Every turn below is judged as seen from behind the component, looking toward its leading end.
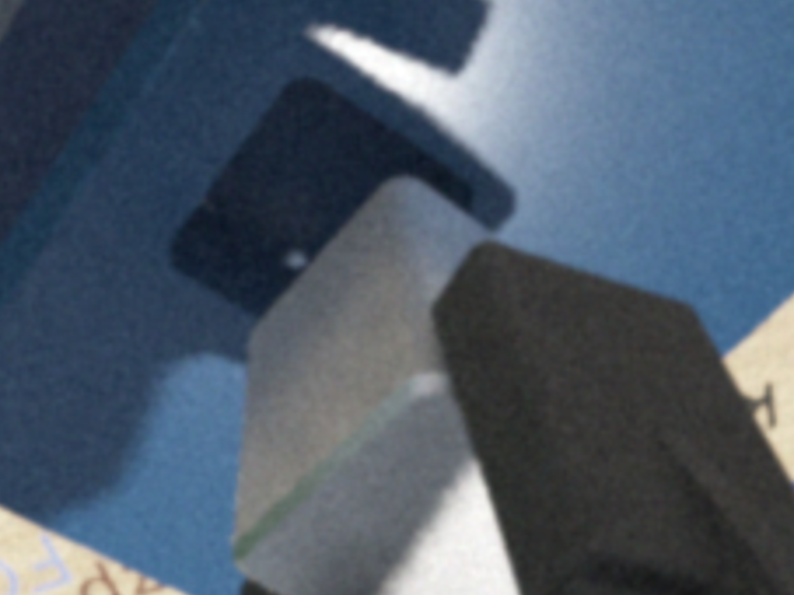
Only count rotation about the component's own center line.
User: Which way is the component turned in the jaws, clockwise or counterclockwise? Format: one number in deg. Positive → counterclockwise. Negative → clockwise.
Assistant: -13.1

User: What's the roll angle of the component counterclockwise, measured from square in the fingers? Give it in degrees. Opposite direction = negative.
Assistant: -13.1
